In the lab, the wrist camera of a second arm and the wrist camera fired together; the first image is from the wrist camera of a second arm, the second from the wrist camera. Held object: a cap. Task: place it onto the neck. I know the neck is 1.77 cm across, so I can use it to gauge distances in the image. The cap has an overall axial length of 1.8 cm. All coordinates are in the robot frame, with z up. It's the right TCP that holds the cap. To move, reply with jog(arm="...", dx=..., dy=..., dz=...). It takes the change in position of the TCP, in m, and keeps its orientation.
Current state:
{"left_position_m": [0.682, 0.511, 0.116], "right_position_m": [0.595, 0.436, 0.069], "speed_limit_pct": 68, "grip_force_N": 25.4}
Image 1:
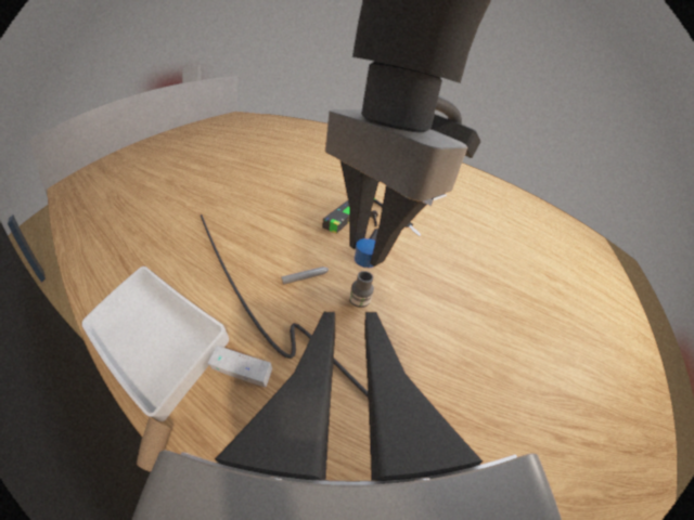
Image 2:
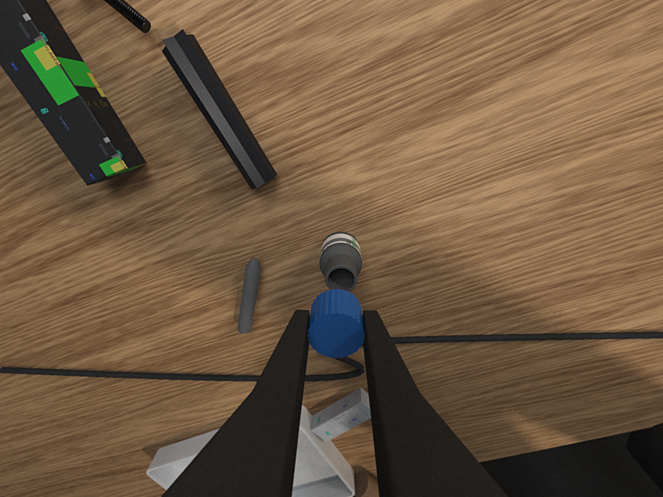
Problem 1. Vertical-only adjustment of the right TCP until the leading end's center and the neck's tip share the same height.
jog(arm="right", dx=0.000, dy=0.000, dz=-0.023)

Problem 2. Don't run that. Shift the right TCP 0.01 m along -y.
jog(arm="right", dx=0.000, dy=-0.010, dz=0.000)

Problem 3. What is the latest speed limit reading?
68%
